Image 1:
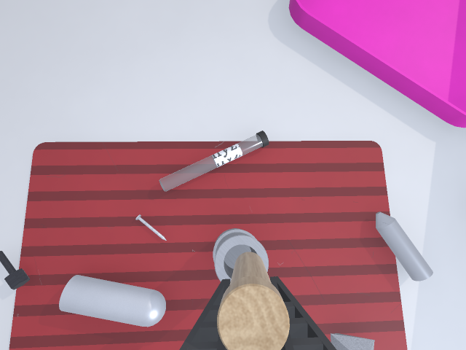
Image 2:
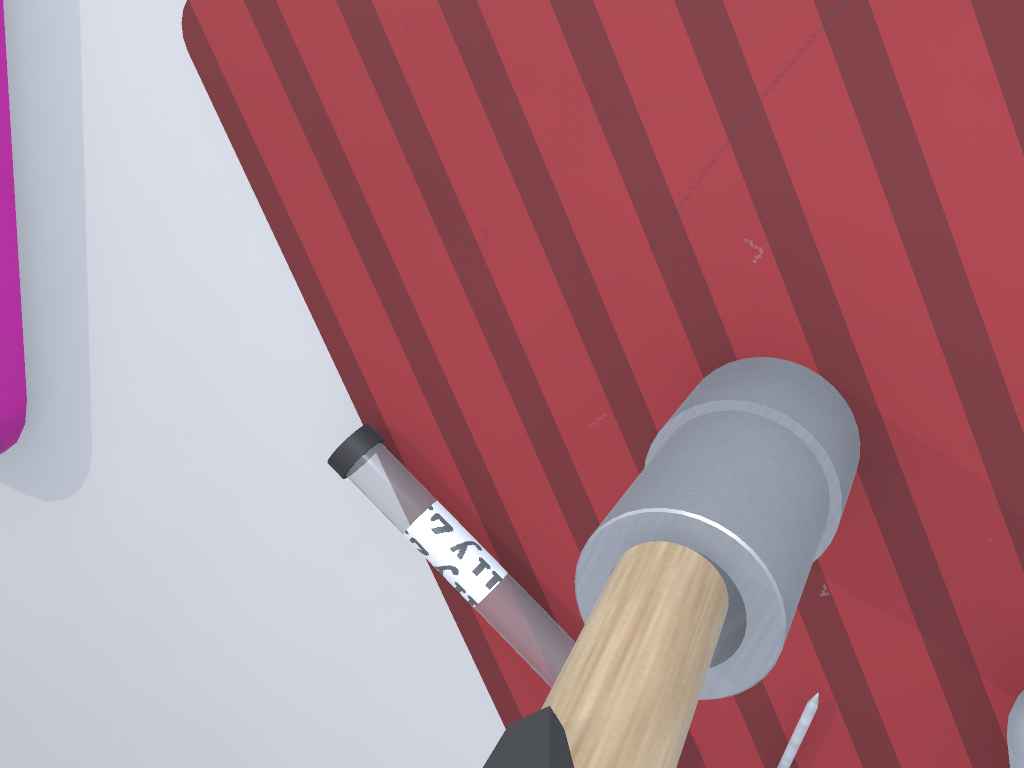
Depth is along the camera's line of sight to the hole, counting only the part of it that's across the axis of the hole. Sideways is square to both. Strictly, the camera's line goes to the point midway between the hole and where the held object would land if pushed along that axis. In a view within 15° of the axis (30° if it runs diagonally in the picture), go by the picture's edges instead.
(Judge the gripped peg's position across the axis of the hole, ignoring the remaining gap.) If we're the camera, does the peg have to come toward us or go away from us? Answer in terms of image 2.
away from us
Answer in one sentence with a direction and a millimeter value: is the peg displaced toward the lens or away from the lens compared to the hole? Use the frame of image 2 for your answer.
It is displaced 4.2 mm toward the lens.
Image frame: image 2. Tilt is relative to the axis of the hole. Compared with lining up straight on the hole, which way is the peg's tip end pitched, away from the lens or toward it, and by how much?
Toward the lens, 4°
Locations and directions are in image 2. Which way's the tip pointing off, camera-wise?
Toward the camera.
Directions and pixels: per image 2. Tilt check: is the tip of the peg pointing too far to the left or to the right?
left
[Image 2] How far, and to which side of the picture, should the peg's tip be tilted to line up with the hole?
4° to the right
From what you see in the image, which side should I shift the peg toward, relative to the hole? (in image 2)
The right
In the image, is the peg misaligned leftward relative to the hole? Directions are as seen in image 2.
Yes
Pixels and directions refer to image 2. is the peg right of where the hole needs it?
no
